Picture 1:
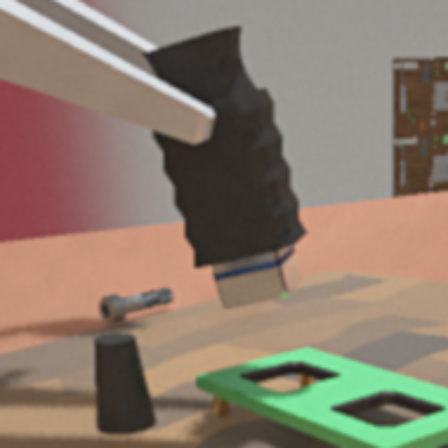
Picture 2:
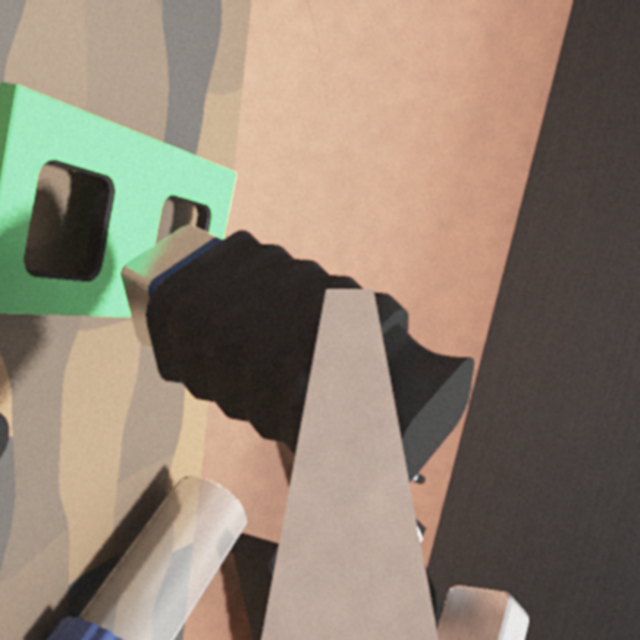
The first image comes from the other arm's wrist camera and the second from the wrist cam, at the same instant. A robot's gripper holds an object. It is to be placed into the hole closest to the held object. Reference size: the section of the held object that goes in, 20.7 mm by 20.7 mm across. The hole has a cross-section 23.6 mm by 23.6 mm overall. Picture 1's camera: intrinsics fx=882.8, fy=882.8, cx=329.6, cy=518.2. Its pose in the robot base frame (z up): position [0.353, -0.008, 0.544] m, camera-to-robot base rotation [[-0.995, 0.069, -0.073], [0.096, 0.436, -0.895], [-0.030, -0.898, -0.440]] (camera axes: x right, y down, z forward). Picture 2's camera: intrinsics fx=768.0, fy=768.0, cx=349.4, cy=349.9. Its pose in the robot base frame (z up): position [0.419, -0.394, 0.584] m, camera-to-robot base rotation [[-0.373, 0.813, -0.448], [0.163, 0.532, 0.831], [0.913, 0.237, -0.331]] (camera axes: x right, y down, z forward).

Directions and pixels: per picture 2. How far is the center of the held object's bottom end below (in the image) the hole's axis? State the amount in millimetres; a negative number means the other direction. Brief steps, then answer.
Tip at (163, 282), hole at (72, 224)
Gap along the axis ≈ 26.3 mm
Pushed straight in, it lands at (65, 258)
Its miss has a component of 35.0 px down in the image
Scale that way ≈ 4.46 px/mm
Offset = 35.0 / 4.46 = 7.8 mm
So: 7.8
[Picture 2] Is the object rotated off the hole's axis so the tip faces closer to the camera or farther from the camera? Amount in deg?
Farther, 7 deg
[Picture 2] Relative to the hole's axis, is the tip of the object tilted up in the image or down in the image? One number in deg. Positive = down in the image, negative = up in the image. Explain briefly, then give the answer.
Tip at (163, 282)
50 mm back along its center line: (352, 380)
If it were straight, that would be at (379, 336)
The difference has a component of 47.2 px down in the image
At about 5.28 px/mm, that's 47.2 / 5.28 = 8.9 mm
Its tail end leans asin(8.9 / 50) = 10° that way, so its tip points up in the image
So: -10
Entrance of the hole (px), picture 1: (289, 375)
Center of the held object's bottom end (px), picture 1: (263, 294)
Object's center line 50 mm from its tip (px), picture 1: (212, 113)
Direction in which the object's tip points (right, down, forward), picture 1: [0.24, 0.87, 0.44]
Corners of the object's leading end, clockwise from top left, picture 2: (118, 268), (189, 222), (201, 294), (137, 341)
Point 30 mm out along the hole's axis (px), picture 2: (185, 249)
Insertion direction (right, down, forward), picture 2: [-0.91, -0.24, 0.33]
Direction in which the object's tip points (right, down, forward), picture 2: [-0.81, -0.40, 0.43]
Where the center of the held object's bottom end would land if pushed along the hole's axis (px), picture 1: (269, 380)
